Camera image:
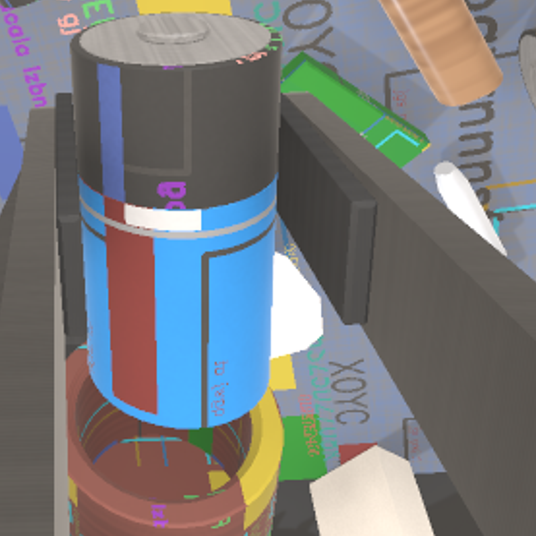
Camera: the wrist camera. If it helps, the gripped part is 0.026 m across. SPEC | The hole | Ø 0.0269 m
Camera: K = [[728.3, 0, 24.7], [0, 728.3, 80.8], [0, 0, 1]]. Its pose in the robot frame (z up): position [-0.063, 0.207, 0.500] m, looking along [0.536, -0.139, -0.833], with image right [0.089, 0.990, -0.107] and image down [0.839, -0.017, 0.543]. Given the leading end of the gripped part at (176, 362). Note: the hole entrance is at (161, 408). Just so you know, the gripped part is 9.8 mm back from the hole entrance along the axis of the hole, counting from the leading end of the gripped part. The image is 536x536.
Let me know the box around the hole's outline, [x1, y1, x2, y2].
[74, 339, 252, 493]

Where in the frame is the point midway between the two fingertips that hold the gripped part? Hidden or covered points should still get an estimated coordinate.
(163, 131)

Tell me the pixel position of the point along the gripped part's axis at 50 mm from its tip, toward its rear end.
(172, 35)

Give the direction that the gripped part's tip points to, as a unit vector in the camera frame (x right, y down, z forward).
[0.08, 0.94, 0.32]

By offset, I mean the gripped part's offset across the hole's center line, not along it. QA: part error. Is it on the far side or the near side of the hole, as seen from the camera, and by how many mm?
Far side, 1 mm

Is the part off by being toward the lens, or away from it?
Away from the lens, 1 mm.

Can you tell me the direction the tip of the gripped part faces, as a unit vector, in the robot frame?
[0.97, 0.02, 0.24]

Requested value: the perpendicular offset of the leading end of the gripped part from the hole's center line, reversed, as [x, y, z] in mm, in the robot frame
[0.0, -2.1, 0.6]

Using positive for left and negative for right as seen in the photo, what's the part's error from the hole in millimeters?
-2 mm

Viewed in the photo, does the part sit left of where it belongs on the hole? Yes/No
No

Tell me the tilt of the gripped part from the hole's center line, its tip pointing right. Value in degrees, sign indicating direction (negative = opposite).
2

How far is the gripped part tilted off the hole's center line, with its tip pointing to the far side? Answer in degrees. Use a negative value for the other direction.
-10

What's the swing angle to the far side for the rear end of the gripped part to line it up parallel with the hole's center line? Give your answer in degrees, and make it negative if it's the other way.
-10

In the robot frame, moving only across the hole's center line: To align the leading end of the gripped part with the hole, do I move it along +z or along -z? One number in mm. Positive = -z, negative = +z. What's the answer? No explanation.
-1

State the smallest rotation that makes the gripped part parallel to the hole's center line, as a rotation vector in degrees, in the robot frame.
[0, 10, -1]
